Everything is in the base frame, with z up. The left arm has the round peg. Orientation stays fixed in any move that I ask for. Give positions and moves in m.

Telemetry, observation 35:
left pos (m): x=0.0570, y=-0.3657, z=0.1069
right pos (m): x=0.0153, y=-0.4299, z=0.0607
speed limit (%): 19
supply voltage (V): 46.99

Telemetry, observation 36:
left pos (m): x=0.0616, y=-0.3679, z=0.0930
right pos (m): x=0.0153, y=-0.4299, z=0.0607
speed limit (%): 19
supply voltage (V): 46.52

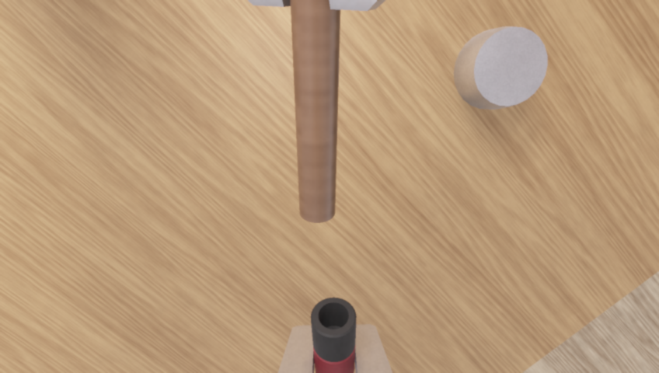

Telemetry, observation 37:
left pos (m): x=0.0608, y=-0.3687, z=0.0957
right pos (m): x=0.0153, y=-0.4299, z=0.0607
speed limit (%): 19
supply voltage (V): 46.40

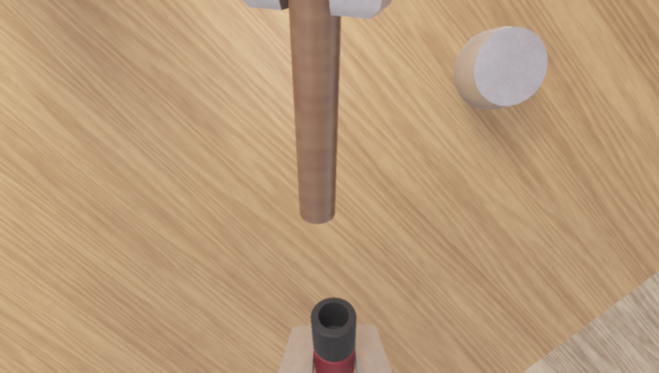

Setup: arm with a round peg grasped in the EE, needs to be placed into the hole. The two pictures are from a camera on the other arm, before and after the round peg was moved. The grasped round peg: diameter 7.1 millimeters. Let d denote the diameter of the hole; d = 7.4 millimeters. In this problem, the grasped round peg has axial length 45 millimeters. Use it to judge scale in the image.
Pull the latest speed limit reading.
19%
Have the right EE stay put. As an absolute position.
x=0.0153, y=-0.4299, z=0.0607
